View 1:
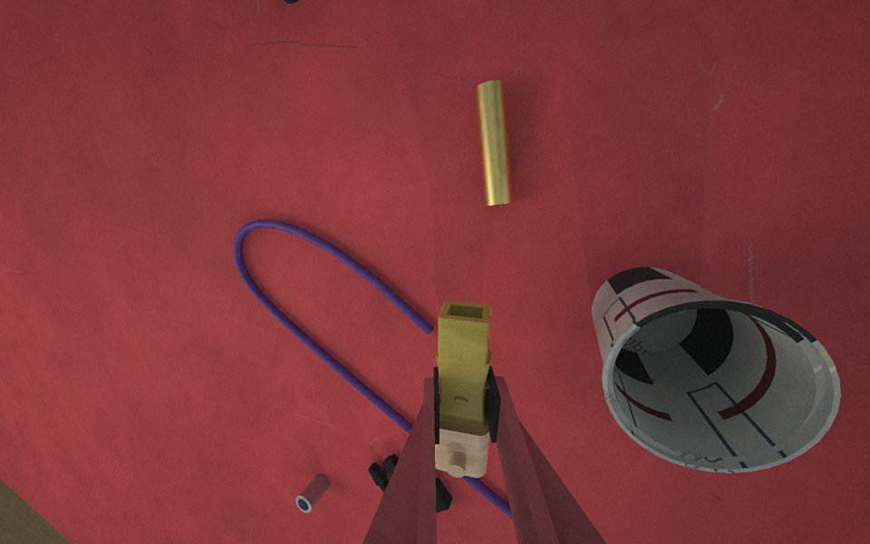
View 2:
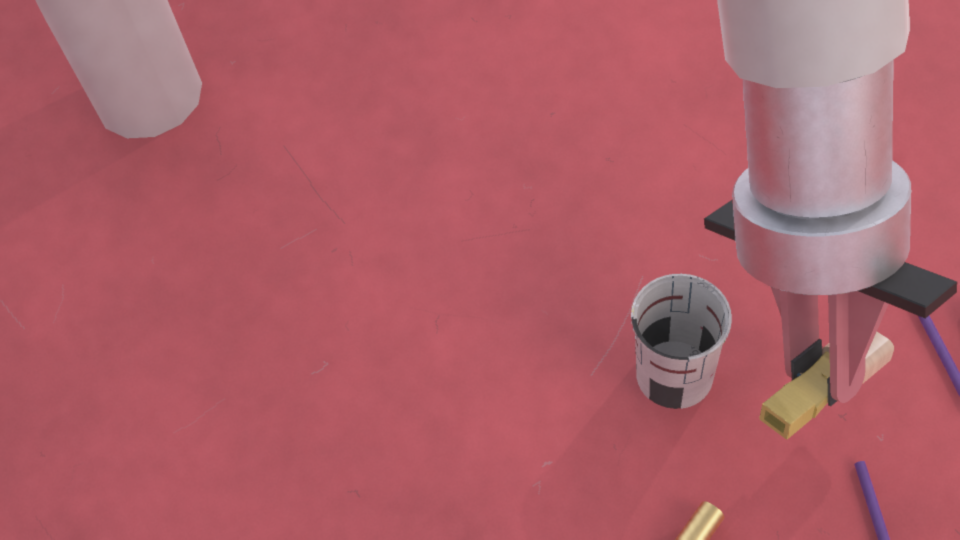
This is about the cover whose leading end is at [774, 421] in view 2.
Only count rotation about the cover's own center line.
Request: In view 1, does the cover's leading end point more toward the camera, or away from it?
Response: Toward

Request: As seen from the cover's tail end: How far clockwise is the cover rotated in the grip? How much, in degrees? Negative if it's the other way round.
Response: -13

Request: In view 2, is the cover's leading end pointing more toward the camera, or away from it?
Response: Toward
